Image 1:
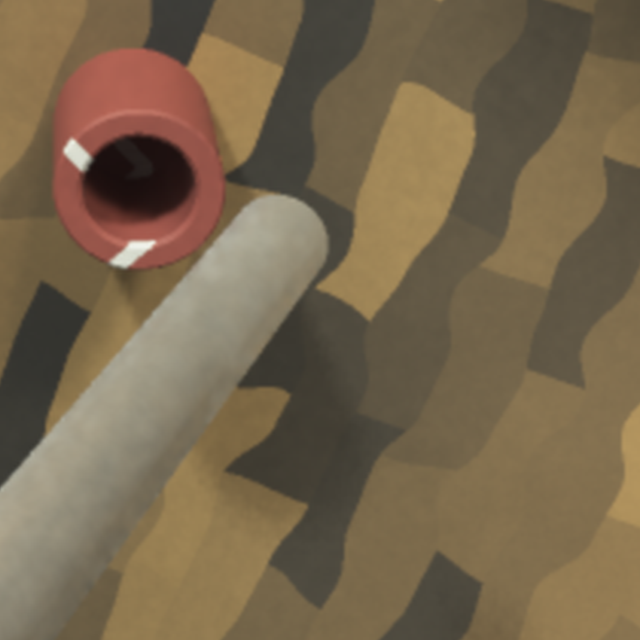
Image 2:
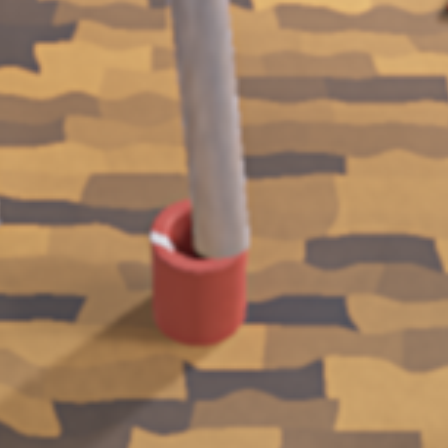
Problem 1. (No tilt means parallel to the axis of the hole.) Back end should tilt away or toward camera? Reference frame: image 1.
away
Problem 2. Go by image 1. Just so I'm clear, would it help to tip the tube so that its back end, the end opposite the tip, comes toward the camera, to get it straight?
No
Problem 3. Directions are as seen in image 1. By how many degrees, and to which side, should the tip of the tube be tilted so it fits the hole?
19° to the left
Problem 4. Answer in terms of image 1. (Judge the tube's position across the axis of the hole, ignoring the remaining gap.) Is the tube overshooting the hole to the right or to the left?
right
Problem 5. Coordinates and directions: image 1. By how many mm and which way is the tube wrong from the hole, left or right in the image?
13.9 mm right
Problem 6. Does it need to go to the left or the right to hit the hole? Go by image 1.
left
